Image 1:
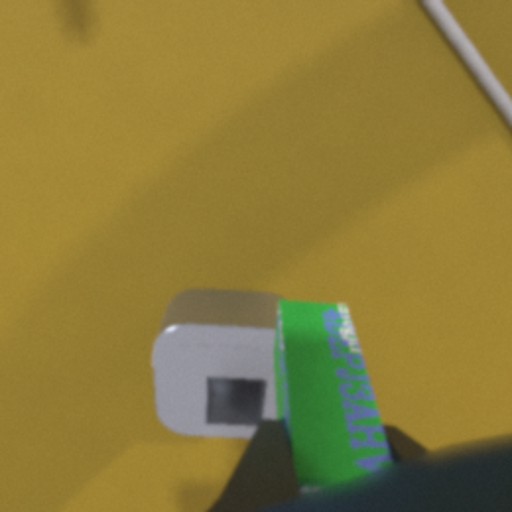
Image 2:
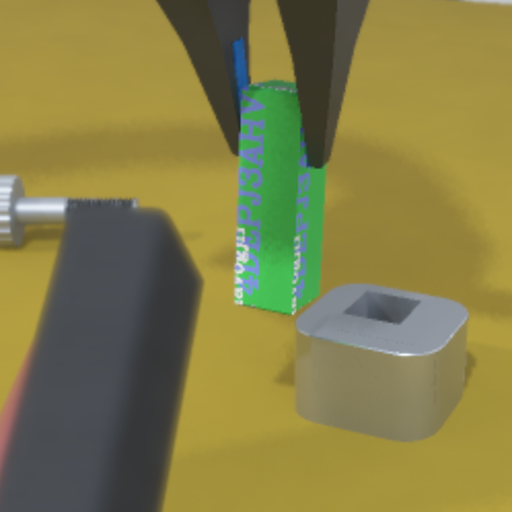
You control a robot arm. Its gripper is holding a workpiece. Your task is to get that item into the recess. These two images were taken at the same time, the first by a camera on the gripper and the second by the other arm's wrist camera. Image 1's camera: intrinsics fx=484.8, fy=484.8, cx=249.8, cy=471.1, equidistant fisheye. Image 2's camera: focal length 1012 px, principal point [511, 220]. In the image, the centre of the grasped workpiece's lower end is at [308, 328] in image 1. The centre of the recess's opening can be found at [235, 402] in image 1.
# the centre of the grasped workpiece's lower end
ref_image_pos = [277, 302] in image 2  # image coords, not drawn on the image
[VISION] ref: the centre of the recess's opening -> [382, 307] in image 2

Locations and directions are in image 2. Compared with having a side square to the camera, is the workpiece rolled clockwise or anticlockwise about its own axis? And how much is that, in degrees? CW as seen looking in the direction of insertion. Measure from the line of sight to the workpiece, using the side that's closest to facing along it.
27° clockwise
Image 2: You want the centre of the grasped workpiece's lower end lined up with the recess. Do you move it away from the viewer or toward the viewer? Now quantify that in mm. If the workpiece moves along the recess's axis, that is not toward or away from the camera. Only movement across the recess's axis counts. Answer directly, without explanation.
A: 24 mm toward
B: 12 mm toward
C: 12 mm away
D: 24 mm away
D
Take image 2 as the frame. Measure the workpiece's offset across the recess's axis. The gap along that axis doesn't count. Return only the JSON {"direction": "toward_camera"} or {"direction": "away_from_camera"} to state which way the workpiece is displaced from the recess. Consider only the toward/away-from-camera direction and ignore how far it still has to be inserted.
{"direction": "toward_camera"}
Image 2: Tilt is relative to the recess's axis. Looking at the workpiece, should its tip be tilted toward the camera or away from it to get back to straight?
away
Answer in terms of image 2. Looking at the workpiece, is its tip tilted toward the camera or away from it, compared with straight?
toward
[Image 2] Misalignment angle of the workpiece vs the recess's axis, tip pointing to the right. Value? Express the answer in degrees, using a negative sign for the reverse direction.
-2
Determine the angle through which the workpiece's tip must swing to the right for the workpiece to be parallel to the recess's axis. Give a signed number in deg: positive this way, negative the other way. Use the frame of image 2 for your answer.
2
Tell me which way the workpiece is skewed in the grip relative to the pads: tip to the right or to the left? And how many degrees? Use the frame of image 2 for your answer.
0°
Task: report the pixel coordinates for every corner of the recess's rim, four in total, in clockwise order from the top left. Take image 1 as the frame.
[206, 376], [267, 379], [262, 426], [205, 423]
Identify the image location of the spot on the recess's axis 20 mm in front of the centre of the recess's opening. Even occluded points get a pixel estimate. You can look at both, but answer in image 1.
[234, 442]
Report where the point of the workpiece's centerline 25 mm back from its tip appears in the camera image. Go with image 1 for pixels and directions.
[318, 385]
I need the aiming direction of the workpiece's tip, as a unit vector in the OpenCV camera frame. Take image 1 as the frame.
[0.00, -0.75, 0.66]
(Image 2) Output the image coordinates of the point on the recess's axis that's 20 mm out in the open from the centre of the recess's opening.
[385, 247]
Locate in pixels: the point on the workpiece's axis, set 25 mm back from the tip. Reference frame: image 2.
[281, 216]
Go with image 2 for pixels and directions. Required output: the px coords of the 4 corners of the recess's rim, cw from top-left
[342, 313], [367, 290], [422, 301], [399, 324]
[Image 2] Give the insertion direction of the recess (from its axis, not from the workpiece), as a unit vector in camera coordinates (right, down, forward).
[-0.08, 0.94, 0.33]
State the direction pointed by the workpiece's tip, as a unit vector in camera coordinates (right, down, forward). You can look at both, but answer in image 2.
[-0.10, 0.96, 0.26]
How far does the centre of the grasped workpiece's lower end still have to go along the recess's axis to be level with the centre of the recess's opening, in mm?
13 mm
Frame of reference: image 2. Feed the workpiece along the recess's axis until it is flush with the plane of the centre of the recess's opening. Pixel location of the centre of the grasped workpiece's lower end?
[277, 342]
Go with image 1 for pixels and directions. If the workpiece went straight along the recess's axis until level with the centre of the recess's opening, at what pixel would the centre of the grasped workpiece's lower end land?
[303, 308]
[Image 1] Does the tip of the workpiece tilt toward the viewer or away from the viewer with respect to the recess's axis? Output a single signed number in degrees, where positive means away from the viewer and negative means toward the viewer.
-4
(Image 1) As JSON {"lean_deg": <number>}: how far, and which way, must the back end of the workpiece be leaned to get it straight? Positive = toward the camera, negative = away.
{"lean_deg": 4}
